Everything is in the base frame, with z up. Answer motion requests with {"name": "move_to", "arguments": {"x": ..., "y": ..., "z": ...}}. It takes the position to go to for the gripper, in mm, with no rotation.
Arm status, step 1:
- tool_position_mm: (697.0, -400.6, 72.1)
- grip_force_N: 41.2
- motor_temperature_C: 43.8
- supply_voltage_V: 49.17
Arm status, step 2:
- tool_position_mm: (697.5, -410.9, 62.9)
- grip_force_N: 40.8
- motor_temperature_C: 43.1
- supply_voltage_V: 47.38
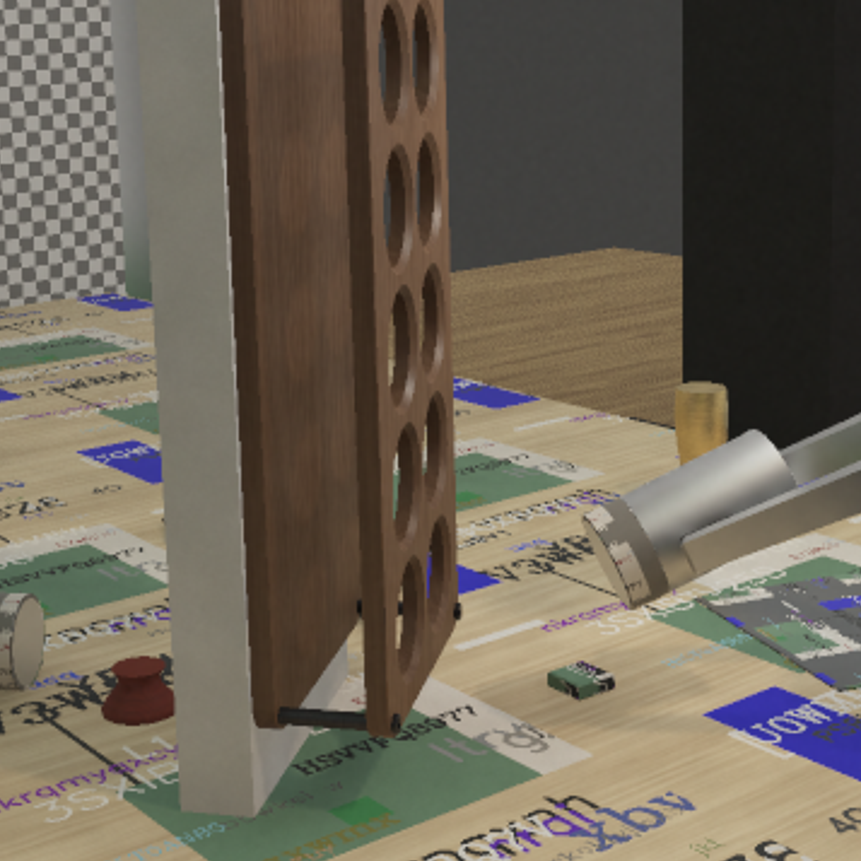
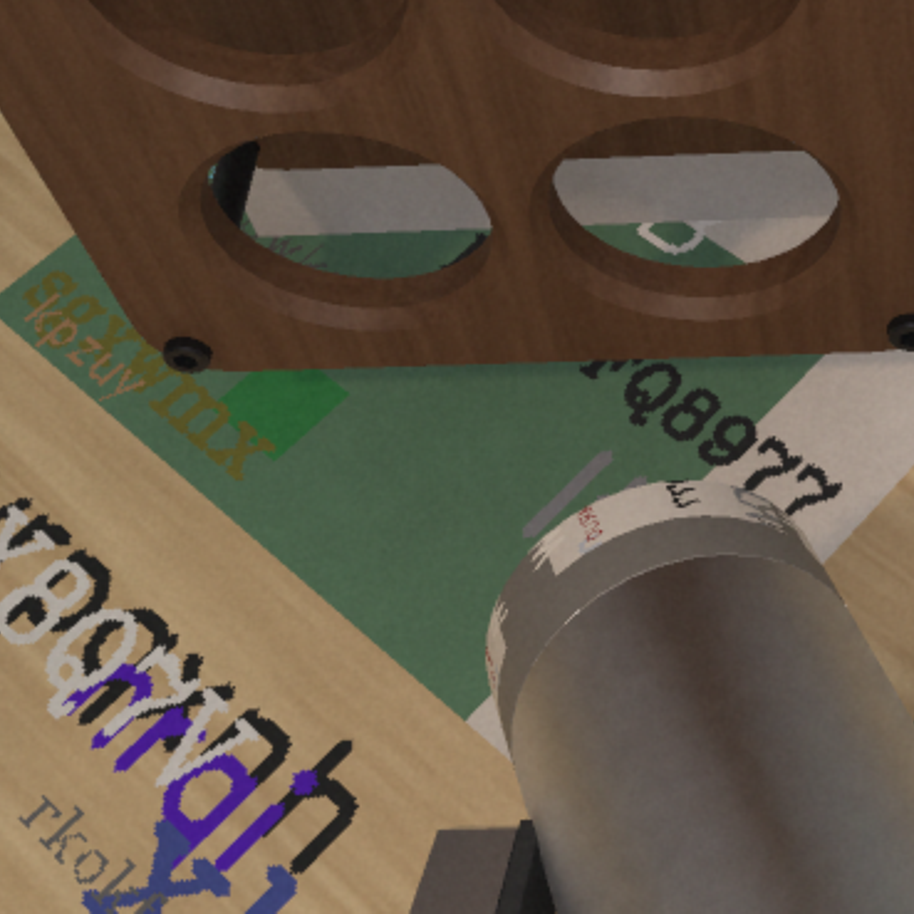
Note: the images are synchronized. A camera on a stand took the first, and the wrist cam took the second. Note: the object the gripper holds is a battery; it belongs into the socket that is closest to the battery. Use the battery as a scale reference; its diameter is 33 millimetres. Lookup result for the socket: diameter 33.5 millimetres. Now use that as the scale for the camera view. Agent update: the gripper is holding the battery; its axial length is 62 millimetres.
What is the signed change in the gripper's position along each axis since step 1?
(0.5, -10.3, -9.2)
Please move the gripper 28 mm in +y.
{"name": "move_to", "arguments": {"x": 697.5, "y": -382.9, "z": 62.9}}
